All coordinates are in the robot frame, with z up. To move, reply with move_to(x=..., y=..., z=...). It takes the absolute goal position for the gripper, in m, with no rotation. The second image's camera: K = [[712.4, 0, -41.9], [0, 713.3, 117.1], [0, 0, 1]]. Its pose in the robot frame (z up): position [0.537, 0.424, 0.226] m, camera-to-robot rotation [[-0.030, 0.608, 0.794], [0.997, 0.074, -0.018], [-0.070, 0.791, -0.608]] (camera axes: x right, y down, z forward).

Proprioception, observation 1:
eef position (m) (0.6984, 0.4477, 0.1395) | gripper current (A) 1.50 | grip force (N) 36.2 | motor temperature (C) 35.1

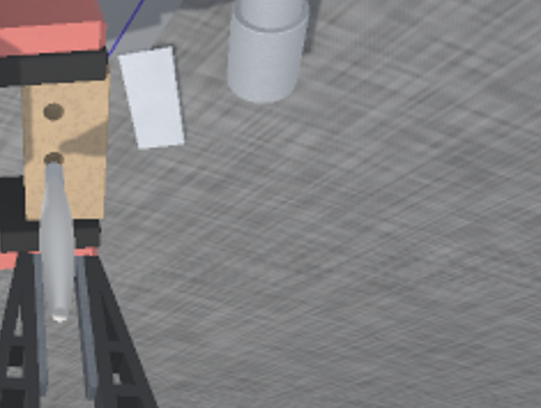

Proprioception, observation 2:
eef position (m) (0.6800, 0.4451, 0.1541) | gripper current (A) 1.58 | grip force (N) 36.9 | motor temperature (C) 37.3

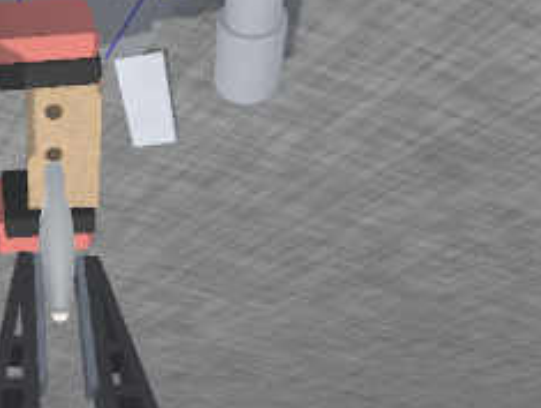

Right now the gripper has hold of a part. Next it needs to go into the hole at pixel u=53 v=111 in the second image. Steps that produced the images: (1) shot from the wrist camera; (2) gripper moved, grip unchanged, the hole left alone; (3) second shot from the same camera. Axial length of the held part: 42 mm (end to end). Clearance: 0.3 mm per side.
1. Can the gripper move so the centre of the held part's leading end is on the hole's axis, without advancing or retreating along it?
move_to(x=0.6806, y=0.4465, z=0.1543)
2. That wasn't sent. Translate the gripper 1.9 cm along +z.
move_to(x=0.6800, y=0.4451, z=0.1731)
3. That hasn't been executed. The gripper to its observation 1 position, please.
move_to(x=0.6984, y=0.4477, z=0.1395)
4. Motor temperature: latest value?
37.3 C
